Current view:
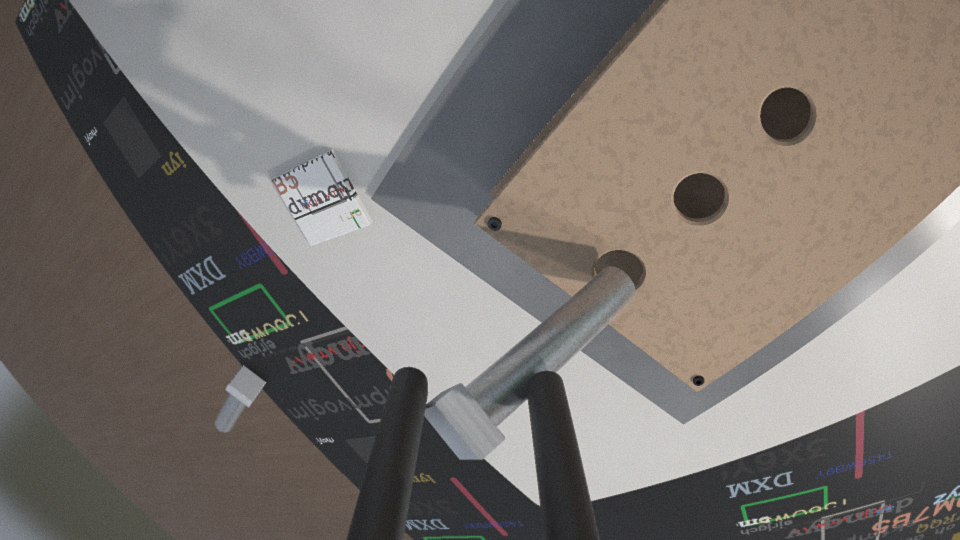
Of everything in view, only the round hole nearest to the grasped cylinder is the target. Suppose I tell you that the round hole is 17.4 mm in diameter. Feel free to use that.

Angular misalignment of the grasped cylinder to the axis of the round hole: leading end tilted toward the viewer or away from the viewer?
toward
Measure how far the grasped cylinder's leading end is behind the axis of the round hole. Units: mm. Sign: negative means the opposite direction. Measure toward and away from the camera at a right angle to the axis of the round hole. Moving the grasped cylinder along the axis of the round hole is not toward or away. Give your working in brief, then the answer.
Leading end at (618, 284), round hole at (618, 272)
Gap along the axis ≈ 6.6 mm
Pushed straight in, it lands at (618, 273)
Its miss has a component of 1.2 px away from the viewer
Scale that way ≈ 2.39 px/mm
Offset = 1.2 / 2.39 = 0.5 mm
Answer: +0.5
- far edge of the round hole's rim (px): (617, 292)
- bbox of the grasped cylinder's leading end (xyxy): [601, 266, 635, 302]
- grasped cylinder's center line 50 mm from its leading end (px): (516, 376)
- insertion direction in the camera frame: [0.23, -0.55, 0.80]
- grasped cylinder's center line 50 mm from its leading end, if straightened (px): (611, 393)
